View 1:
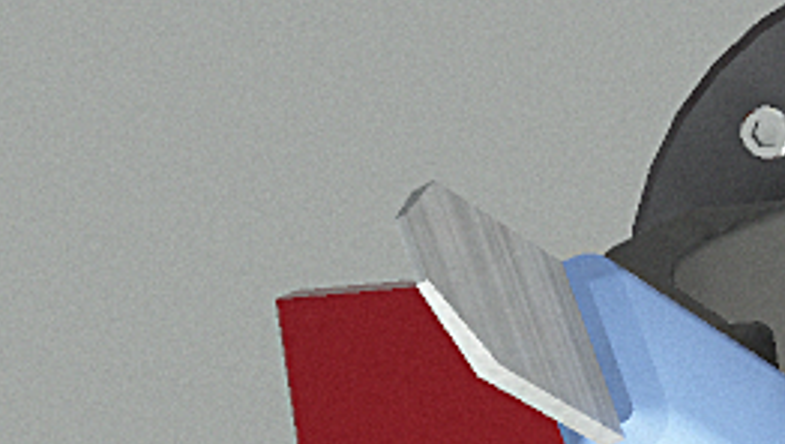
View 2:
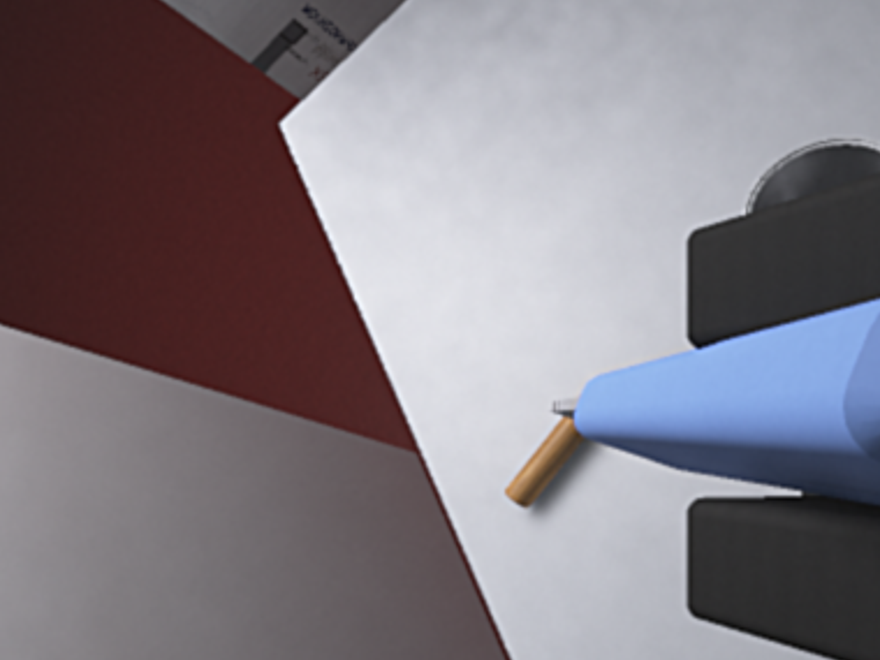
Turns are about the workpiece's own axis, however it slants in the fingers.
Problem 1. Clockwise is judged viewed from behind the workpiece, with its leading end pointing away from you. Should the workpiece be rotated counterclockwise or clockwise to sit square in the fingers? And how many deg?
counterclockwise, 20°

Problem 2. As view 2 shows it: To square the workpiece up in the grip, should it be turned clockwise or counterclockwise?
counterclockwise

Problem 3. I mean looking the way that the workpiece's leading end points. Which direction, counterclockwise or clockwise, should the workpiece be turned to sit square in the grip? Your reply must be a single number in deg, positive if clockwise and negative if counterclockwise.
-20

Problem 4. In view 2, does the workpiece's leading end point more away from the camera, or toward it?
away

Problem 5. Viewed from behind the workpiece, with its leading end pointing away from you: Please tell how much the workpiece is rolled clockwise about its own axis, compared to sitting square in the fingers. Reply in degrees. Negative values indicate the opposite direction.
20
